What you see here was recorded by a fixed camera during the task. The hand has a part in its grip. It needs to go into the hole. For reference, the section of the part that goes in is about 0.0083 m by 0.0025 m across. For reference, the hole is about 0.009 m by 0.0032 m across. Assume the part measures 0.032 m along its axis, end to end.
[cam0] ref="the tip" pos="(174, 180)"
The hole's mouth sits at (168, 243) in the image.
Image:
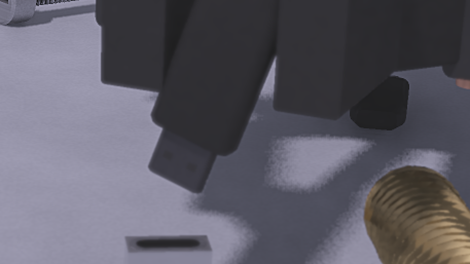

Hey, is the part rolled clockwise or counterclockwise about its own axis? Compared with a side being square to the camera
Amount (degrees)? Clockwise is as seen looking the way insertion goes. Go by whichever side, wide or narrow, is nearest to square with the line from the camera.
13° clockwise

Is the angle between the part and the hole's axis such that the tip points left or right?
left

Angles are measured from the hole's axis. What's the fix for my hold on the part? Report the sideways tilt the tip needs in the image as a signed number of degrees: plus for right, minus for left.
18°

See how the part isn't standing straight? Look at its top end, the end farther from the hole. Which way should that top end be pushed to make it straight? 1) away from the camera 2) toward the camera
1

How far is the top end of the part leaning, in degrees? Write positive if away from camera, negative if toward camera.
-2°

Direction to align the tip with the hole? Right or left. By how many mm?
1 mm left

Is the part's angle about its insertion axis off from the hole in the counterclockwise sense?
No.

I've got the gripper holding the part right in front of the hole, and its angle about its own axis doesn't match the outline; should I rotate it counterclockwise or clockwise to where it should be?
Rotate it 28° counterclockwise.

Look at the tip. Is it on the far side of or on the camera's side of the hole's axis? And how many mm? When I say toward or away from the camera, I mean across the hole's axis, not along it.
0 mm

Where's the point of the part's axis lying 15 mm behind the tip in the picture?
(213, 82)

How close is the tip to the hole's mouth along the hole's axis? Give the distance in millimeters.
9 mm

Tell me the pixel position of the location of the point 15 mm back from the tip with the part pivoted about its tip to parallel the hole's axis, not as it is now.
(178, 74)

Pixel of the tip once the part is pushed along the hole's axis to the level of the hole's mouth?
(172, 244)

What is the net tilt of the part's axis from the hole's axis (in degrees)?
19
